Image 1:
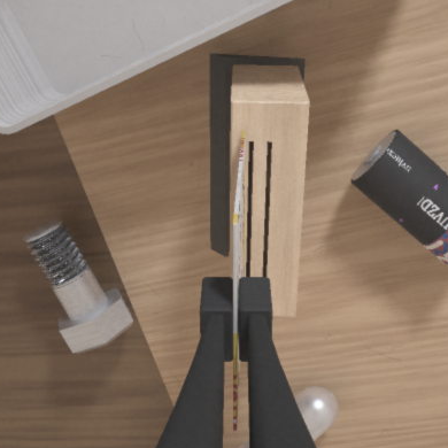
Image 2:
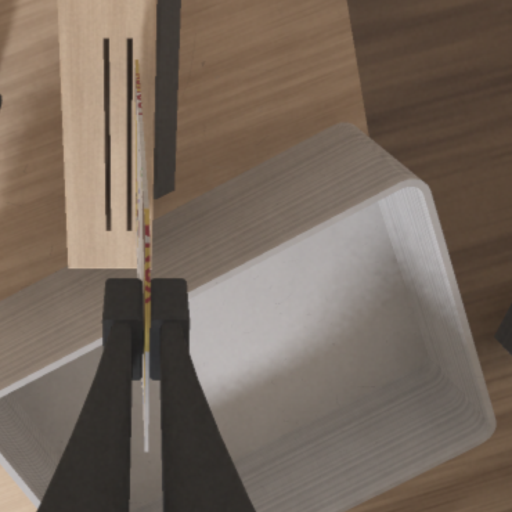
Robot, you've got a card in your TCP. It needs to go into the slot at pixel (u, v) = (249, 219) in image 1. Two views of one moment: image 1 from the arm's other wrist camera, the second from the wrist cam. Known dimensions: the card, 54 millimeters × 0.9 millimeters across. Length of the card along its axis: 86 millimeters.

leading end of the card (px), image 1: [243, 210]
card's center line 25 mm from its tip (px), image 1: [241, 237]
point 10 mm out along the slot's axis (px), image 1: [249, 231]
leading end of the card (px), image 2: [137, 156]
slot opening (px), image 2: [129, 140]
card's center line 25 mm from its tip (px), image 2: [139, 199]
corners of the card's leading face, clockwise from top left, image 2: [134, 64], [138, 64], [139, 238], [136, 238]
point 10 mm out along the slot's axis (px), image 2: [129, 154]
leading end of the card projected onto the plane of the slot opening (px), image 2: [137, 154]
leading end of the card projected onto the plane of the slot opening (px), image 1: [243, 208]
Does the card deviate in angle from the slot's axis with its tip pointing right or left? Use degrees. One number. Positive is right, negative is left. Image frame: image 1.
+1
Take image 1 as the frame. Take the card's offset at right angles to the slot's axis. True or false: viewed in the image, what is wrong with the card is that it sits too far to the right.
False
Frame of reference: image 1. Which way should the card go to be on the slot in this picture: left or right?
right
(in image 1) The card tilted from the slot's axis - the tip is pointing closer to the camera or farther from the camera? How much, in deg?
3° farther
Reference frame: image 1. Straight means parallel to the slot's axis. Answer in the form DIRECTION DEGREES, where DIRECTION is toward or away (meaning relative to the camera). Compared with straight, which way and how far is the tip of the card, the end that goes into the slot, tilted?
away 3
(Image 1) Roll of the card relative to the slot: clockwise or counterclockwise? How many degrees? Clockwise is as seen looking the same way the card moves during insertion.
1° counterclockwise
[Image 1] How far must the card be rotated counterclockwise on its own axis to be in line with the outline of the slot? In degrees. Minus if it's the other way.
-1
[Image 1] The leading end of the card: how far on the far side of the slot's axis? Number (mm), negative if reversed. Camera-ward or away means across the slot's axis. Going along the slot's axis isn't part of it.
-4.1
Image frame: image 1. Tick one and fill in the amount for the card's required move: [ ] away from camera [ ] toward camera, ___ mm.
Away from camera, 4.1 mm
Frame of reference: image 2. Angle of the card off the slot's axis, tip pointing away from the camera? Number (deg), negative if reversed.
-3
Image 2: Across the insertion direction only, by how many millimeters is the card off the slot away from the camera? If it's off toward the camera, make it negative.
+4.1 mm
